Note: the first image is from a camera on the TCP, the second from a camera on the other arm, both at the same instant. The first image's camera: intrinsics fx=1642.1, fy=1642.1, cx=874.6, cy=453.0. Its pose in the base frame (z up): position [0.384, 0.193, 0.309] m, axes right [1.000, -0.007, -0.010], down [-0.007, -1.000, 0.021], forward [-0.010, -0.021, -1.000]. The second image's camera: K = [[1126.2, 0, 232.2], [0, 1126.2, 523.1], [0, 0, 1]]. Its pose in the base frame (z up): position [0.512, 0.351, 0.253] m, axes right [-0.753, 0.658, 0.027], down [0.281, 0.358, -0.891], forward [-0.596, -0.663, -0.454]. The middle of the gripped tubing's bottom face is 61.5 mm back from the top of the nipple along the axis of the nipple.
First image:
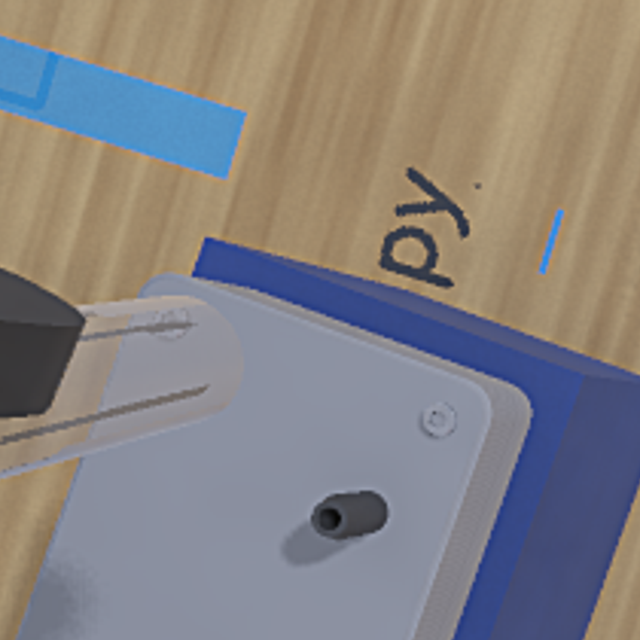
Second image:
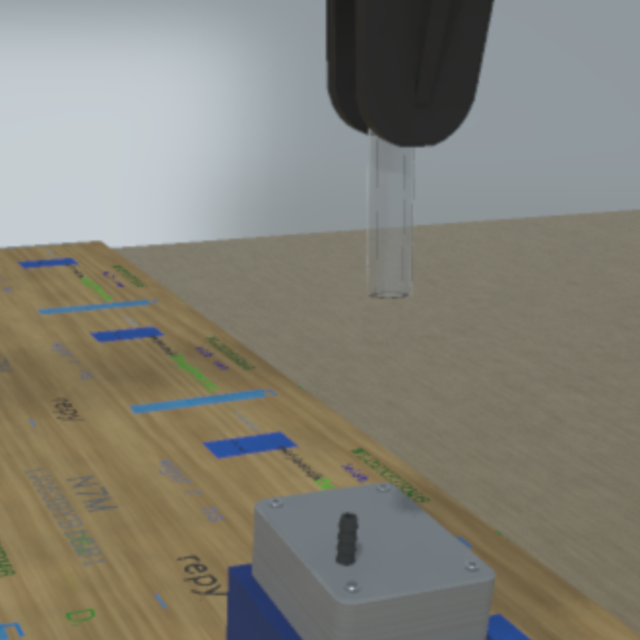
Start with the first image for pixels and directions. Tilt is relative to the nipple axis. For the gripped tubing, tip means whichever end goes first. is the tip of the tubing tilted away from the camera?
no
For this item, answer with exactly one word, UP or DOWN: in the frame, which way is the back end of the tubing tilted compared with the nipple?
DOWN
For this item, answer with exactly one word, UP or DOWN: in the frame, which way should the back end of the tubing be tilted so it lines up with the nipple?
UP
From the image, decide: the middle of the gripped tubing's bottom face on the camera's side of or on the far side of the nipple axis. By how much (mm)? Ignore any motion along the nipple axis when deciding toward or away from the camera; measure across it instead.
11.2 mm to the camera's side
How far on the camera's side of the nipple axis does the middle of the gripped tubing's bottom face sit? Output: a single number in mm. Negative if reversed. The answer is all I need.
11.2
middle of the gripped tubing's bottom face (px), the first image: (182, 359)
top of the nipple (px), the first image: (329, 518)
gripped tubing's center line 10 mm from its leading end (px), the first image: (113, 373)
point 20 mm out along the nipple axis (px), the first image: (260, 531)
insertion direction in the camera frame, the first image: [0.01, -0.02, 1.00]
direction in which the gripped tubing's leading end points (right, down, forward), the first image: [0.05, -0.15, 0.99]
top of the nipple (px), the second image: (349, 516)
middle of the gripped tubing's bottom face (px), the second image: (389, 295)
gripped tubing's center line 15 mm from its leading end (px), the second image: (390, 221)
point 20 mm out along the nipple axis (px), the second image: (355, 442)
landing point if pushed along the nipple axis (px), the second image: (365, 551)
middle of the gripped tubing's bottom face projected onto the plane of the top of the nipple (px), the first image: (421, 379)
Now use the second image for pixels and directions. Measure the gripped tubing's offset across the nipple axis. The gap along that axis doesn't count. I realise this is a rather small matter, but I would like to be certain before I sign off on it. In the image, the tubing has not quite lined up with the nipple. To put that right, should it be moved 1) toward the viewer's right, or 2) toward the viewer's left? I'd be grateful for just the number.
2
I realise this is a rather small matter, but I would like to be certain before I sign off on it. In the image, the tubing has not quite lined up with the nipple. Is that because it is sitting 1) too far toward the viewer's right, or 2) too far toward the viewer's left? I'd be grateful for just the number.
1
